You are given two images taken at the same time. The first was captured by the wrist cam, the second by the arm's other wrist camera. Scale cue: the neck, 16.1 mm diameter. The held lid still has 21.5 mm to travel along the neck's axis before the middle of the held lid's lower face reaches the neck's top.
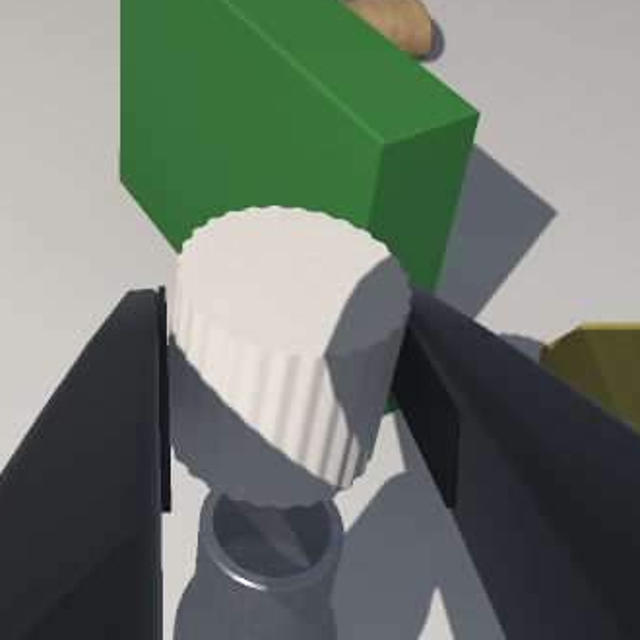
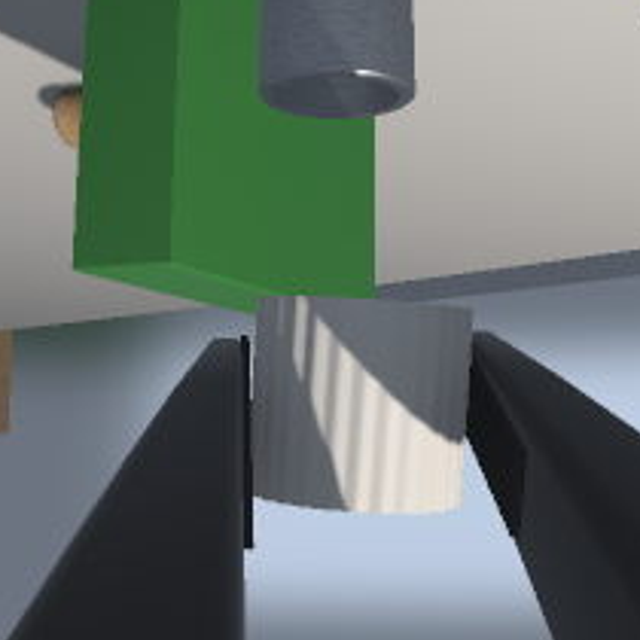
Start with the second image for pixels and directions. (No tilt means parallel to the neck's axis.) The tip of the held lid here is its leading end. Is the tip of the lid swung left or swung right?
It's swung right.
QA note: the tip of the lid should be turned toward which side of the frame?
Left
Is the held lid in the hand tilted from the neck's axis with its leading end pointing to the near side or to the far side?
near side
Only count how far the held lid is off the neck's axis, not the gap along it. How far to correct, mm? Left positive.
2.9 mm
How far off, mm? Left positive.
-2.9 mm
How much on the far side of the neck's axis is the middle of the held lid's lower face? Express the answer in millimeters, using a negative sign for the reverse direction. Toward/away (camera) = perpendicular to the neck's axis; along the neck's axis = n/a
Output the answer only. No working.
-2.7
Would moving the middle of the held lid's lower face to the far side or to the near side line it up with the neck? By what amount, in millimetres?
2.7 mm to the far side
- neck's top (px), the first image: (271, 523)
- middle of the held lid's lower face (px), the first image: (267, 422)
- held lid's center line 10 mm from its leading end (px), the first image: (280, 347)
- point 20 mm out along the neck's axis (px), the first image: (289, 408)
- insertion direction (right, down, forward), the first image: [-0.01, 0.77, 0.64]
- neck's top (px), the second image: (337, 97)
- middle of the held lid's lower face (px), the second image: (365, 304)
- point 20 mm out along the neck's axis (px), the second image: (336, 291)
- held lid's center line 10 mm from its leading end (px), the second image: (358, 408)
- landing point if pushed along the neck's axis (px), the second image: (365, 89)
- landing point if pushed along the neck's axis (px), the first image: (250, 547)
